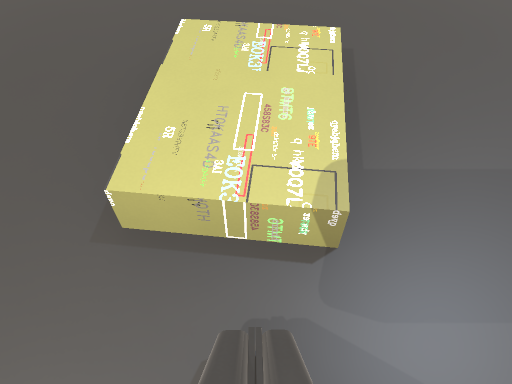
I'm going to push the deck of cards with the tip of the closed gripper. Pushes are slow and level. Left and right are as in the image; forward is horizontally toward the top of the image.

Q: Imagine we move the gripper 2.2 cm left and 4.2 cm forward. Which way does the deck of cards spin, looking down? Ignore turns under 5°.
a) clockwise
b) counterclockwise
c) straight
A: a

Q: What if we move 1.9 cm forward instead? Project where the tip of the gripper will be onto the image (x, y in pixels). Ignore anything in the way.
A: (255, 267)

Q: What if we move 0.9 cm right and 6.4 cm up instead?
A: (360, 112)

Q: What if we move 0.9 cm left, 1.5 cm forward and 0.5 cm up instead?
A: (214, 275)

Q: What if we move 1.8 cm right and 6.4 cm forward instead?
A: (313, 139)

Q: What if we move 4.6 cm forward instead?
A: (255, 182)

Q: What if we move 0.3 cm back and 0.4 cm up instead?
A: (256, 360)
